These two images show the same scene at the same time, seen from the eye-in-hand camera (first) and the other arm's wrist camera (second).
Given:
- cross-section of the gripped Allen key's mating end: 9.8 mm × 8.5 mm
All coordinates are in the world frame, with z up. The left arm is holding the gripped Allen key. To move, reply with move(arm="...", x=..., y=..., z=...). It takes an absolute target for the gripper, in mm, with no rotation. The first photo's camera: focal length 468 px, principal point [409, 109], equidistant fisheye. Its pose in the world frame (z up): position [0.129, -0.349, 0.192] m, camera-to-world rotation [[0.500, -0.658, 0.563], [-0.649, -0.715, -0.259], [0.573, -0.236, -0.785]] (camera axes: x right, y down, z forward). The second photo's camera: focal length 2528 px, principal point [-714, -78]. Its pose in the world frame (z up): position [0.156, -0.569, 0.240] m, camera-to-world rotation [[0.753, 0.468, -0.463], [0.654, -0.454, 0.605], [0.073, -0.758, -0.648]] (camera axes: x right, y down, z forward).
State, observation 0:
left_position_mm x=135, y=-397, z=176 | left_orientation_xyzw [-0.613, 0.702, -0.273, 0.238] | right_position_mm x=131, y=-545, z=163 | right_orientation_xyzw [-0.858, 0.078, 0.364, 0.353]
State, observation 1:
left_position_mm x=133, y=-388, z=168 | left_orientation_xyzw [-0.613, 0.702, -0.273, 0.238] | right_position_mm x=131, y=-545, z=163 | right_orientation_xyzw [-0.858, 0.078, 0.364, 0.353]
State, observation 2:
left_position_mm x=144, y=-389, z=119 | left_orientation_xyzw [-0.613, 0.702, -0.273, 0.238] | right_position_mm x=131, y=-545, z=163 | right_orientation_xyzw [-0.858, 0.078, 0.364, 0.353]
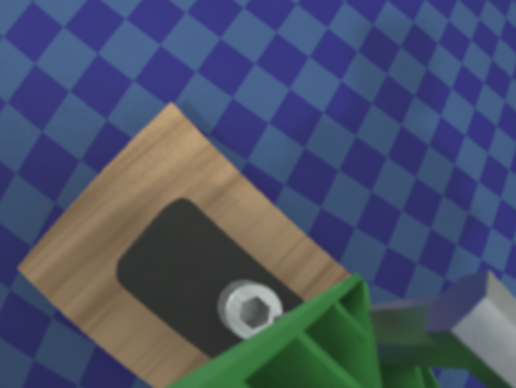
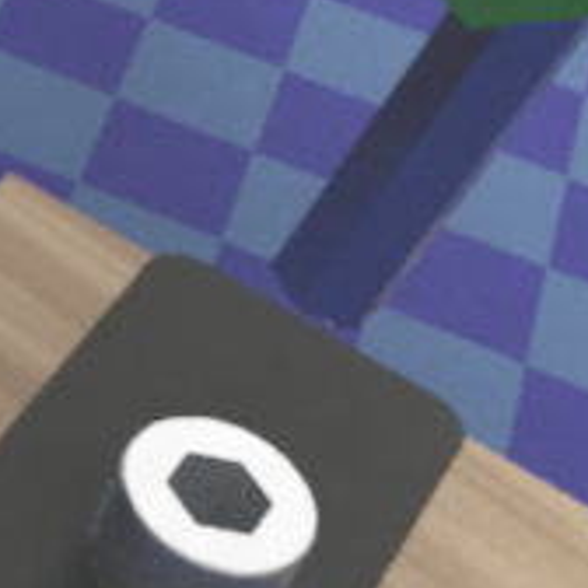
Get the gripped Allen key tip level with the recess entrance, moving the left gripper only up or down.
move(arm="left", x=144, y=-389, z=91)

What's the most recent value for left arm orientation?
[-0.613, 0.702, -0.273, 0.238]
